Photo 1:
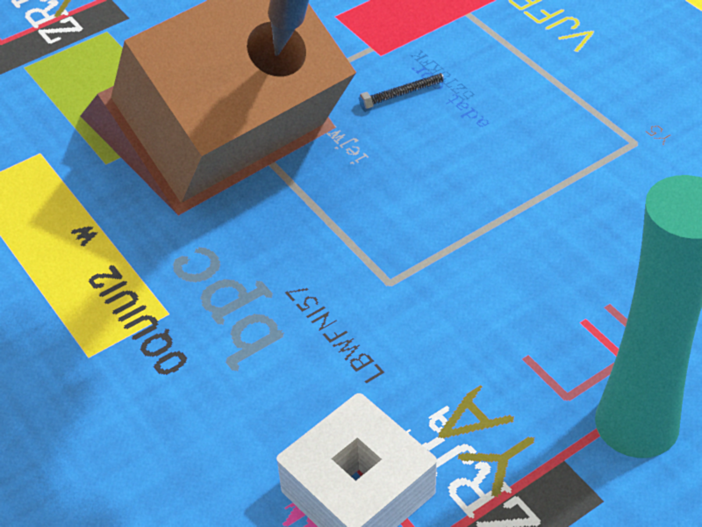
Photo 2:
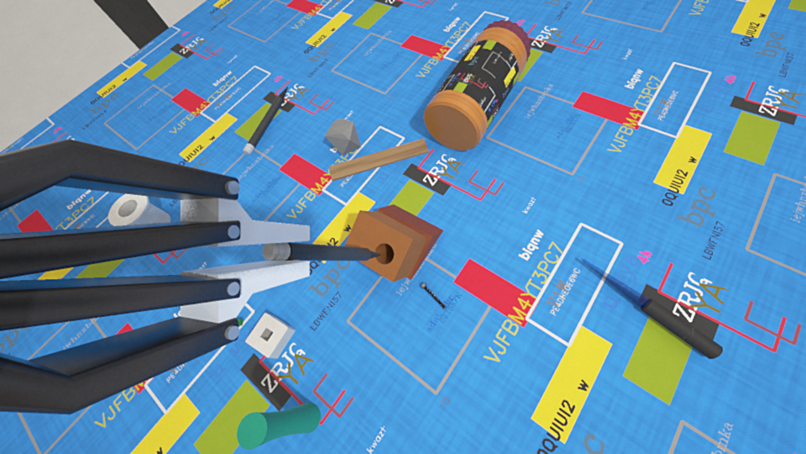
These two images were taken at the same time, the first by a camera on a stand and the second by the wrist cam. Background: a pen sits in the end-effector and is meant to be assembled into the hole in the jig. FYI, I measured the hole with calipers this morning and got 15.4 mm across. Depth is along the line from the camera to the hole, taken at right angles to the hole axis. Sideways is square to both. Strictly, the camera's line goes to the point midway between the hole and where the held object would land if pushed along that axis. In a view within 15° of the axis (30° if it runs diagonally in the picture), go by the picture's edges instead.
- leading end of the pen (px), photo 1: [276, 54]
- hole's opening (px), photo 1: [276, 48]
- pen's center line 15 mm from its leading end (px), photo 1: [283, 25]
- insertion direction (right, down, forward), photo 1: [-0.27, 0.30, 0.91]
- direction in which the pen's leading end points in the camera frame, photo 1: [-0.17, 0.31, 0.94]
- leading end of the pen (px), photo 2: [380, 255]
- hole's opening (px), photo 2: [384, 253]
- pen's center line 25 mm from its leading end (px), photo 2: [361, 254]
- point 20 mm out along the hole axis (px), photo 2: [370, 256]
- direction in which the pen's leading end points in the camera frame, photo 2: [0.44, 0.10, 0.89]
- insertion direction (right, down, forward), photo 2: [0.39, 0.00, 0.92]
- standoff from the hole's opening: 1.4 mm
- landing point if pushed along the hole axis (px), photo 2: [381, 254]
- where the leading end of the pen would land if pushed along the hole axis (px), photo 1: [275, 56]
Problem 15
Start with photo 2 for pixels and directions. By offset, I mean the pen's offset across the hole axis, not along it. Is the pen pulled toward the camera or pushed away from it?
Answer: pushed
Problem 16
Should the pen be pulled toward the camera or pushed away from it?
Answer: pulled
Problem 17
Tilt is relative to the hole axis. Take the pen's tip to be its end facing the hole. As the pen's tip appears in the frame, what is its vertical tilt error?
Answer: Tip tilted down
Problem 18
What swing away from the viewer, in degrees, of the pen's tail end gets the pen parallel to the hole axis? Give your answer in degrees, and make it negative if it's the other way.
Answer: -2
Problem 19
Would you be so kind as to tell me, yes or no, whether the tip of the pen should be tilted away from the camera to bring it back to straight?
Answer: Yes
